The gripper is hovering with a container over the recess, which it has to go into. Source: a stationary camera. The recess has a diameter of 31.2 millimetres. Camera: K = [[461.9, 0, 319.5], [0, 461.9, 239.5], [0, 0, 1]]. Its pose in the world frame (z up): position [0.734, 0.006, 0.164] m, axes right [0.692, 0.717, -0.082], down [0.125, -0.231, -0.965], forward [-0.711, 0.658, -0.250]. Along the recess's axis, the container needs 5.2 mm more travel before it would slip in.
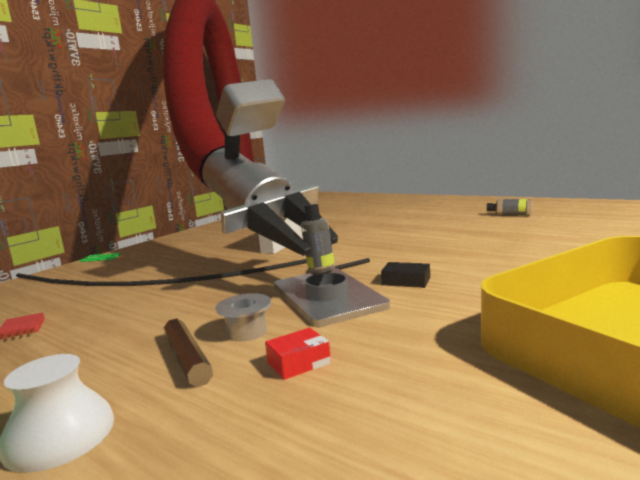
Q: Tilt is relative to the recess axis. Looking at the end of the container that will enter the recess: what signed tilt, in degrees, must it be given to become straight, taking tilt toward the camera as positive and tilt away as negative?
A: -5.7°
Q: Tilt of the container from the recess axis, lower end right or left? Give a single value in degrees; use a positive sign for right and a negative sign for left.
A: 4.3
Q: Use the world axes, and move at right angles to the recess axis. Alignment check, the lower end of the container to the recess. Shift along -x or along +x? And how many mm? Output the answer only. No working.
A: +x, 4.4 mm
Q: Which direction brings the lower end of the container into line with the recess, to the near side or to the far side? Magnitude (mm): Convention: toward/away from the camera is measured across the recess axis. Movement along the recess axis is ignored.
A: Can't tell exactly from this view: somewhere between 7.0 mm to the near side and 3.0 mm to the far side. A closer look or another angle would help.
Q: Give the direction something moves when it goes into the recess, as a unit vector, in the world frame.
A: [0.00, 0.00, -1.00]
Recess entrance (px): [326, 279]
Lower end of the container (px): [322, 271]
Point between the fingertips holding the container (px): [321, 246]
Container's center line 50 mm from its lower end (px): [312, 210]
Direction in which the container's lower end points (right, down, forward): [0.16, 0.98, 0.15]
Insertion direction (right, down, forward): [0.08, 0.96, 0.25]
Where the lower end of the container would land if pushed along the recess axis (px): [322, 278]
